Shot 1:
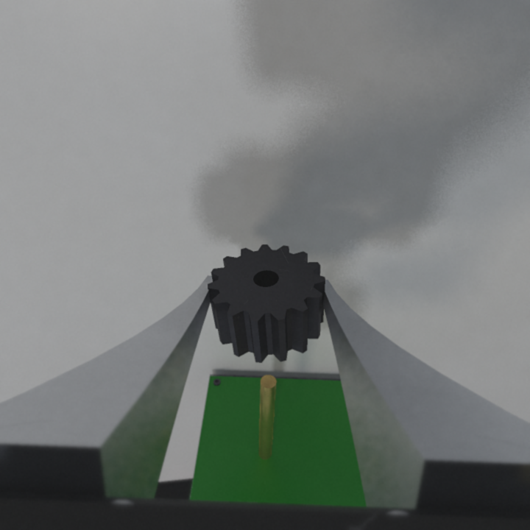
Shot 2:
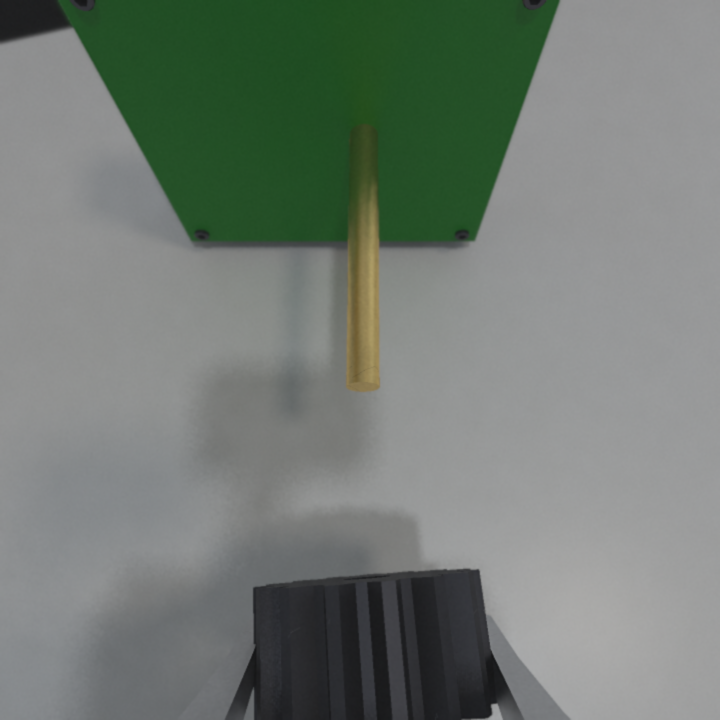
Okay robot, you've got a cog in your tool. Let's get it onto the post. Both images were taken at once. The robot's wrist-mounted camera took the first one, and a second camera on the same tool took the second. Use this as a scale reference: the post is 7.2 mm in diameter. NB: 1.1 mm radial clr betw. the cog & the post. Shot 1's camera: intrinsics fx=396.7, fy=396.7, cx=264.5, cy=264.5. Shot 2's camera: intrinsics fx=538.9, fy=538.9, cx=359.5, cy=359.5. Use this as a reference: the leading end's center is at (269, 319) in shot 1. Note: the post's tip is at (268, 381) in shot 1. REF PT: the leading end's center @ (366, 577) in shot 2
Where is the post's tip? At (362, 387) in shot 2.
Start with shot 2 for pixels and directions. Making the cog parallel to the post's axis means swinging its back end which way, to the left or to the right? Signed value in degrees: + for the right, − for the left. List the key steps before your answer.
Leading end at (366, 577)
20 mm back along its center line: (375, 696)
If it were straight, that would be at (366, 696)
The difference has a component of 8.9 px to the right
At about 5.52 px/mm, that's 8.9 / 5.52 = 1.6 mm
Its back end leans asin(1.6 / 20) = 5° that way, so its leading end points to the left
Answer: -5
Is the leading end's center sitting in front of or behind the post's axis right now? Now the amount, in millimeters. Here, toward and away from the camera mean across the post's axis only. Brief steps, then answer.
Shot 2: leading end at (366, 577), post at (362, 387)
Shot 1: leading end at (269, 319), post at (268, 381)
Let g be the gap along the axis, d the offset away from shot 2's camera, and s the offset to the right in shot 2
s ≈ 0.8 mm
In shot 2 it looks 36.9 mm out along the axis: 0.96 g + 0.29 d = 36.9
In shot 1 it looks 24.1 mm out along the axis: 0.58 g + 0.82 d - 0.01 s = 24.1
Solving: g = 37.6 mm, d = 2.8 mm
Answer: Behind, 2.8 mm
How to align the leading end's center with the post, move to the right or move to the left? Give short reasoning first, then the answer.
Leading end at (366, 577), post at (362, 387)
Gap along the axis ≈ 37.8 mm
Pushed straight on, it lands at (366, 390)
Its miss has a component of 3.8 px to the right
Scale that way ≈ 4.64 px/mm
Offset = 3.8 / 4.64 = 0.8 mm
Answer: Left
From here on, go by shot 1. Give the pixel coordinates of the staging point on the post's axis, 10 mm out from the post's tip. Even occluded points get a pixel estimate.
(269, 367)
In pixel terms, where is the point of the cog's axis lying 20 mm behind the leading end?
(266, 281)
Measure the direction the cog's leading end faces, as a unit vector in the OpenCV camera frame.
[0.06, 0.78, 0.62]
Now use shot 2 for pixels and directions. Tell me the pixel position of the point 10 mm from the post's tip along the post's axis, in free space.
(362, 433)
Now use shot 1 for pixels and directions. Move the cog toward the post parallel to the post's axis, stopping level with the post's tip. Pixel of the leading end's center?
(266, 376)
